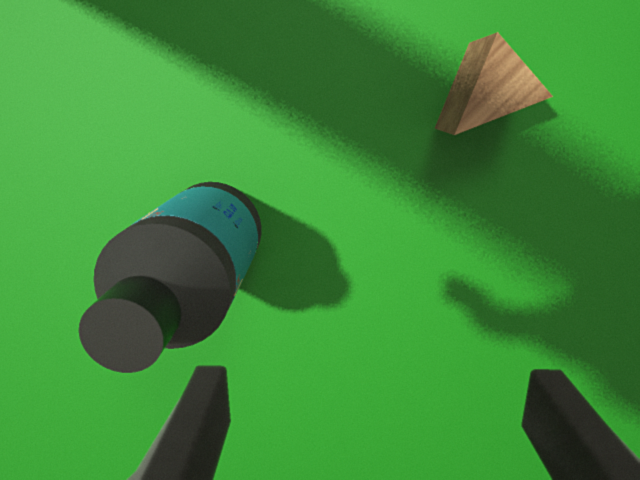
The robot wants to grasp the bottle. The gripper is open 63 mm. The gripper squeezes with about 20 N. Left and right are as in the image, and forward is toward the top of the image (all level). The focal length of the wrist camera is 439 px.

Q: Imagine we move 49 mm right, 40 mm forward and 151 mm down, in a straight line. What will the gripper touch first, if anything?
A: Nothing
